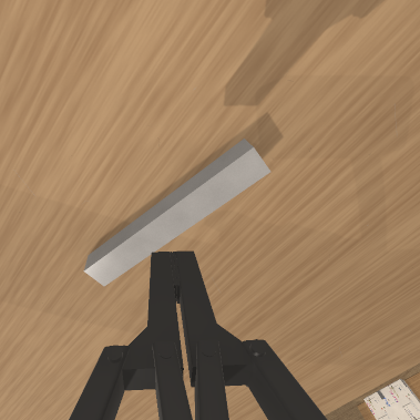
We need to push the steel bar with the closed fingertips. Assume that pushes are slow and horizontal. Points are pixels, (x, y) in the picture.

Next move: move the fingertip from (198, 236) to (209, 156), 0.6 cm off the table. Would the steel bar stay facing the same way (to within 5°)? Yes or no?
No

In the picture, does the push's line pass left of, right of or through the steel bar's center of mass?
Right of it

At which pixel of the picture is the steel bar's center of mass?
(168, 218)
